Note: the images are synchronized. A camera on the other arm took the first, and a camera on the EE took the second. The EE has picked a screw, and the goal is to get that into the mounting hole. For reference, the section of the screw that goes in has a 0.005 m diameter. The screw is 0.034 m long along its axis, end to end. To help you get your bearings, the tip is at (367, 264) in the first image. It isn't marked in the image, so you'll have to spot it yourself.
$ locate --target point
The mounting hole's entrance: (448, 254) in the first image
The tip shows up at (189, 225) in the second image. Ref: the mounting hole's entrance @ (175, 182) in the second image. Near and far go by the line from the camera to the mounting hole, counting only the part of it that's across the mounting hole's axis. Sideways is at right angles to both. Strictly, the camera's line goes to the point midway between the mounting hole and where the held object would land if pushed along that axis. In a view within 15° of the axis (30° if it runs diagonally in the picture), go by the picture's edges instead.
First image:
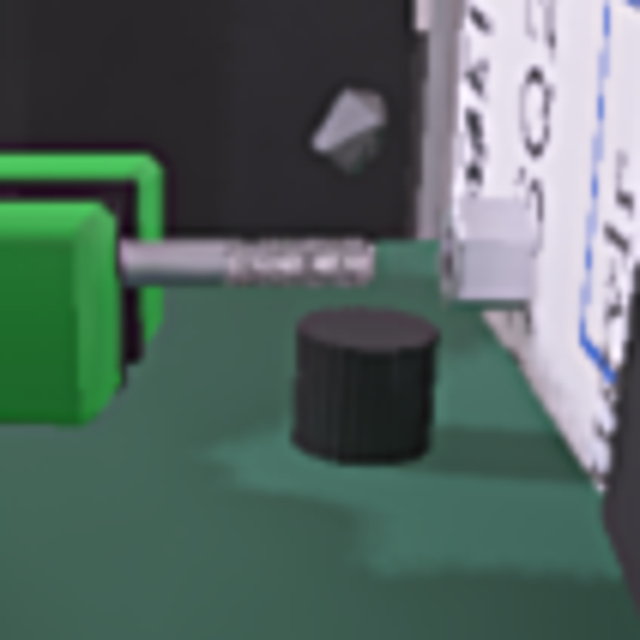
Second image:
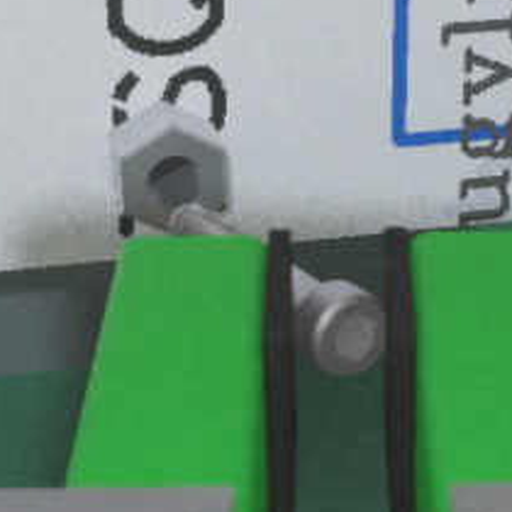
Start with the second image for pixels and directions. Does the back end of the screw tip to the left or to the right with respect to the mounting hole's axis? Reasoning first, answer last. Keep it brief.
Tip at (189, 225)
30 mm back along its center line: (333, 323)
If it were straight, that would be at (249, 358)
The difference has a component of 91.7 px to the right
At about 11.45 px/mm, that's 91.7 / 11.45 = 8.0 mm
Its back end leans asin(8.0 / 30) = 15° that way, so its tip points to the left
So: right

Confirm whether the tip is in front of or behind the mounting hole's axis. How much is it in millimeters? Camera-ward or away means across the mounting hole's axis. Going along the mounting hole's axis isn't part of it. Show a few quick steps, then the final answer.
The second image: tip at (189, 225), mounting hole at (175, 182)
The first image: tip at (367, 264), mounting hole at (448, 254)
Let g be the gap along the axis, d the offset away from the second image's camera, and s the offset to the right in the second image
s ≈ -0.5 mm
In the second image it looks 4.7 mm out along the axis: 0.4 g + 0.92 d = 4.7
In the first image it looks 9.0 mm out along the axis: 0.98 g - 0.02 d - 0.2 s = 9.0
Solving: g = 9.1 mm, d = 1.1 mm
So: 1.1 mm behind
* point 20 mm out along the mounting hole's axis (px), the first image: (270, 252)
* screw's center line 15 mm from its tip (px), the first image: (241, 264)
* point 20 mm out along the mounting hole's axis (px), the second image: (209, 257)
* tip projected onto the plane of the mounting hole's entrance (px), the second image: (174, 193)
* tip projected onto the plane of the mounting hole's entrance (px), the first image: (447, 265)

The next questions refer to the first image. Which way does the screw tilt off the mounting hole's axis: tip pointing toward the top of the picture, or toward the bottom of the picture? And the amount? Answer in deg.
1° up
